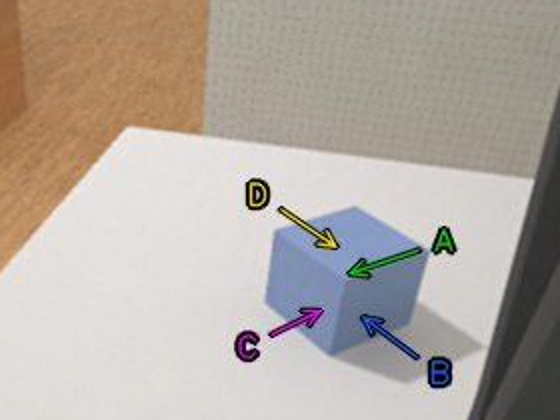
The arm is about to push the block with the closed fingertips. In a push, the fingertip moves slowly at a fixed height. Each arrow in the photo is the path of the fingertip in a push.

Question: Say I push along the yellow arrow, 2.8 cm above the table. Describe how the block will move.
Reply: It slides, and turns clockwise by about 5° (seen from above).
